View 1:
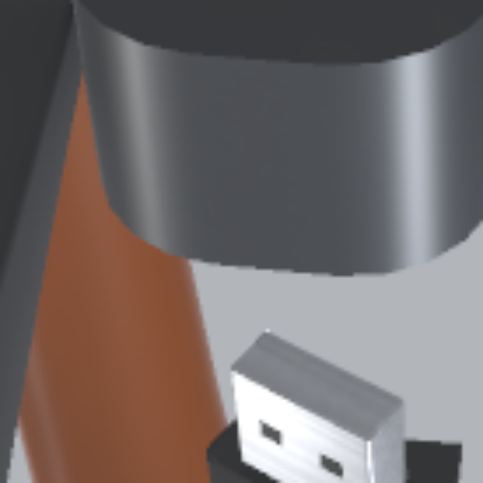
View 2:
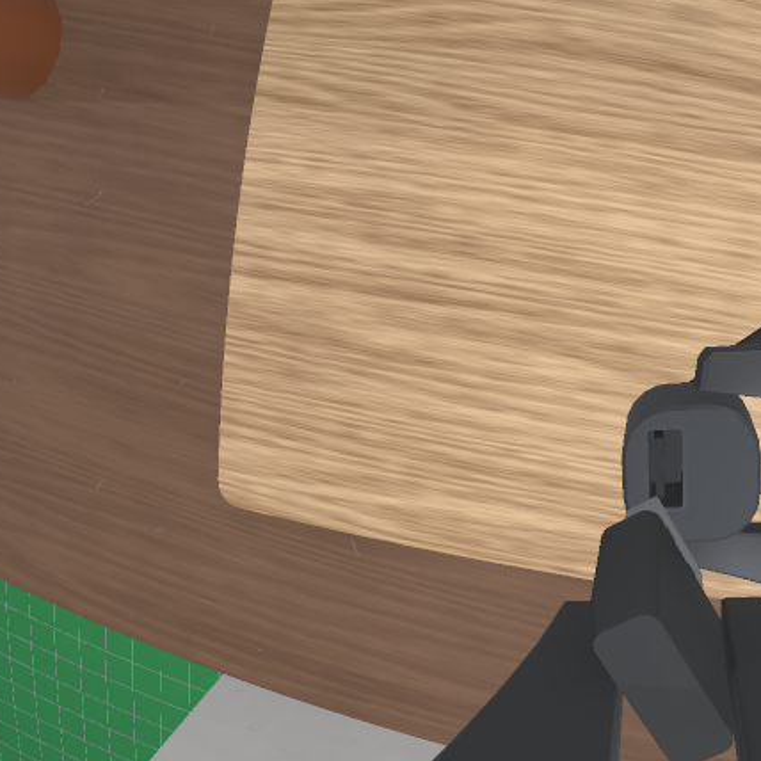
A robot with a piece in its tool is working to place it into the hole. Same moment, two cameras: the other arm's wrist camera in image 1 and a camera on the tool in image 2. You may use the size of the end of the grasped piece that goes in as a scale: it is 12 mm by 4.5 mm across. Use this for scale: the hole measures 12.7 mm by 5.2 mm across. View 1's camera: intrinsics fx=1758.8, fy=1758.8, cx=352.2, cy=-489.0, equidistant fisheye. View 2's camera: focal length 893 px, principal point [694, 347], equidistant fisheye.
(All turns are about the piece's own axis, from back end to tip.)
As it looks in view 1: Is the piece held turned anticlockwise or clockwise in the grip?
Clockwise

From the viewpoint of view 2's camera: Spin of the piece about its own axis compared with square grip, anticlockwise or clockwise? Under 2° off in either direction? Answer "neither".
Anticlockwise

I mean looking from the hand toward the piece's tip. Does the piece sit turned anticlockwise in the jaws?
Yes

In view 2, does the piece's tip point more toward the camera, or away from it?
Away

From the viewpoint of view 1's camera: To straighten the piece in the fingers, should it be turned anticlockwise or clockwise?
Anticlockwise
